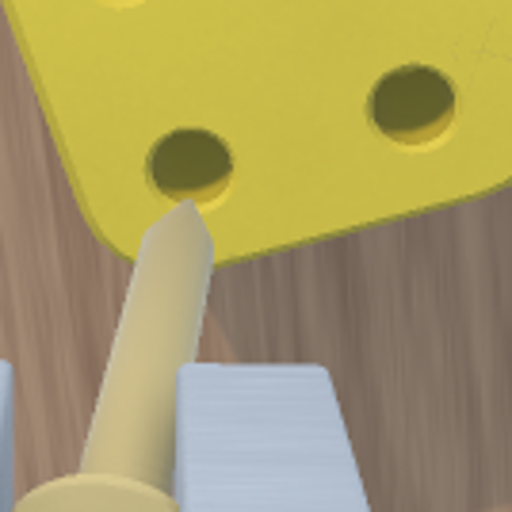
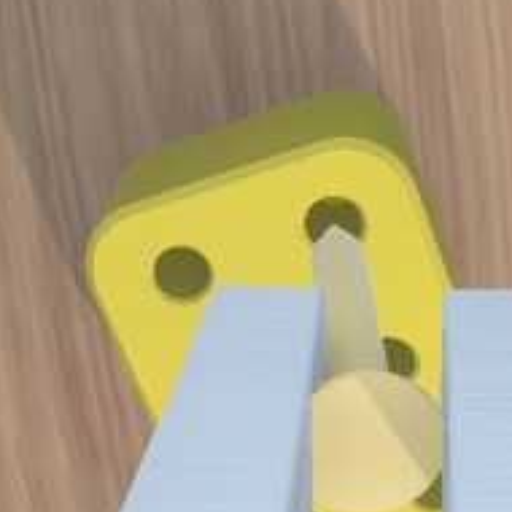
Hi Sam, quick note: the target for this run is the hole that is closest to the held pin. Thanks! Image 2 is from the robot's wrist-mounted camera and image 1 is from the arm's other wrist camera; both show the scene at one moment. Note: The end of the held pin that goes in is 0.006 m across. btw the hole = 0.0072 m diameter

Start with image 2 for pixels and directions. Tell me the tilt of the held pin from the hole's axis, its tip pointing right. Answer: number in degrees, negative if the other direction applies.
-3.2

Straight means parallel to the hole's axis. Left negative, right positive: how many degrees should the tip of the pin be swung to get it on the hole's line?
3.2°

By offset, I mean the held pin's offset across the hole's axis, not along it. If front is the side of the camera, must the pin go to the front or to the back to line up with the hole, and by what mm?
To the back, 1 mm.

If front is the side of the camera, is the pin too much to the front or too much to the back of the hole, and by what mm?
Too much to the front, 1 mm.

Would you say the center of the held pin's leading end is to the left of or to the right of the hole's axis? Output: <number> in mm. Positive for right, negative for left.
0
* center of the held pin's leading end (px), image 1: [188, 202]
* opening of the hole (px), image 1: [191, 171]
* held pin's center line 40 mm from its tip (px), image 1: [127, 469]
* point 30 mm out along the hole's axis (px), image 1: [174, 344]
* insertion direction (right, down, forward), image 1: [0.07, -0.33, 0.94]
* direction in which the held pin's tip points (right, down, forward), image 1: [0.12, -0.33, 0.94]
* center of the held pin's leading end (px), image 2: [333, 228]
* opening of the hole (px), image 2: [333, 225]
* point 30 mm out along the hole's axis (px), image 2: [332, 330]
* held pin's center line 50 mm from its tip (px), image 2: [365, 439]
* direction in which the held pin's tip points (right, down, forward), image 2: [-0.11, -0.21, 0.97]
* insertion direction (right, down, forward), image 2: [-0.06, -0.21, 0.98]
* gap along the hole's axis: 4 mm
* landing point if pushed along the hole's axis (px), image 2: [334, 216]
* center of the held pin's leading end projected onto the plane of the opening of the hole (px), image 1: [190, 182]
